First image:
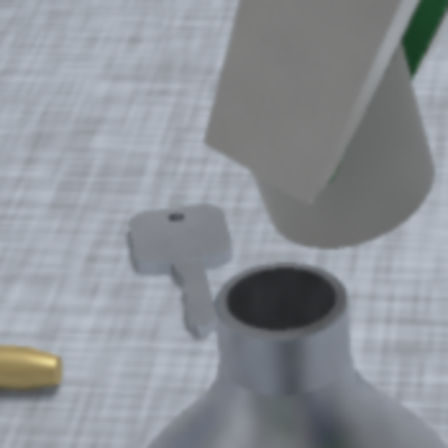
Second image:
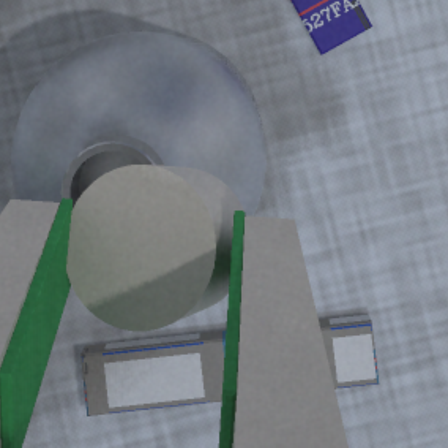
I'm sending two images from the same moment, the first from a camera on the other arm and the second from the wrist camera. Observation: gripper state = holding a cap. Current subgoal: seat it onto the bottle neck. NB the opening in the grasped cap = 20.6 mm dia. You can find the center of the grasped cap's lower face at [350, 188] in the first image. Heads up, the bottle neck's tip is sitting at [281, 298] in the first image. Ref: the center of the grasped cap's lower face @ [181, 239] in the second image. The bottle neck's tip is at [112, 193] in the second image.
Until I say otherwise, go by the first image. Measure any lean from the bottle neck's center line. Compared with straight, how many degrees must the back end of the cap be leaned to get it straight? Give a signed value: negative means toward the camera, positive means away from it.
+9.4°

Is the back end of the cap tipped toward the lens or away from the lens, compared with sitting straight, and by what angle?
Toward the lens, 9.4°

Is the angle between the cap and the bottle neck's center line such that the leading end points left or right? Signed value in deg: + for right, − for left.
13.7

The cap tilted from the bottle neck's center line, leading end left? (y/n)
no

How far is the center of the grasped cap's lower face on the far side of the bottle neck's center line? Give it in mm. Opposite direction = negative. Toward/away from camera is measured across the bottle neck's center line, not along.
10.6
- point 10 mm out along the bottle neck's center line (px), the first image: [277, 237]
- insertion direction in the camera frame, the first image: [0.04, 0.71, 0.71]
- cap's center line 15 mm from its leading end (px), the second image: [154, 243]
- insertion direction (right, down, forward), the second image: [0.02, 0.03, 1.00]
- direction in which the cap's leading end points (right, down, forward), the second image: [0.25, 0.19, 0.95]
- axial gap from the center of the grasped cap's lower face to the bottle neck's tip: 10.8 mm
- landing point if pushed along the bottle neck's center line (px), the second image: [185, 226]
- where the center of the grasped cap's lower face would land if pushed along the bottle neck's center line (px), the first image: [352, 253]

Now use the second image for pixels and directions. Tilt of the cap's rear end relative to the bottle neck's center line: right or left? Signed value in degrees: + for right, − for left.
-13.5

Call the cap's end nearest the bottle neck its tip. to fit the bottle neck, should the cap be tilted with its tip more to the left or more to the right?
left

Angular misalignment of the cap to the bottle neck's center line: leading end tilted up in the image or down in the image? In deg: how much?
9.4° down

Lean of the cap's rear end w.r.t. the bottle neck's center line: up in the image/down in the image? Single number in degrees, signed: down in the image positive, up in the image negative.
-9.4

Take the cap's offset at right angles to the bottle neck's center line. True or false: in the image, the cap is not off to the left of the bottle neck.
True

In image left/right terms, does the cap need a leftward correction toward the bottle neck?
Yes
